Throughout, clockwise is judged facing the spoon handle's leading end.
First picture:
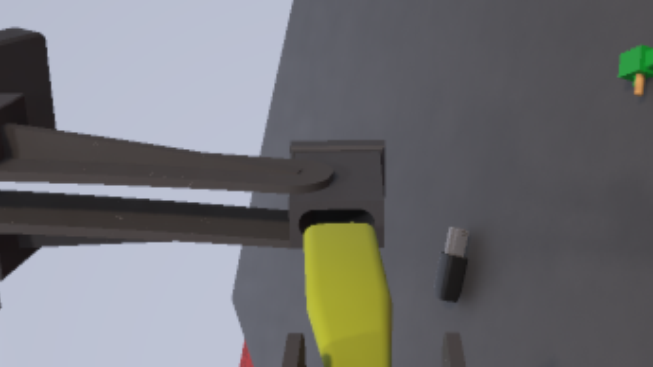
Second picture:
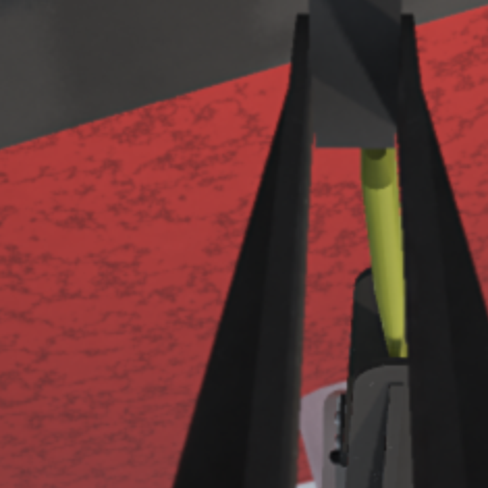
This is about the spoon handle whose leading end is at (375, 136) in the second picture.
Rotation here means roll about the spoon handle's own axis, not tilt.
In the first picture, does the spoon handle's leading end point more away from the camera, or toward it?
Away
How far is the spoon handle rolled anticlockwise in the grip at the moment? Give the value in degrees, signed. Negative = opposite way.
0
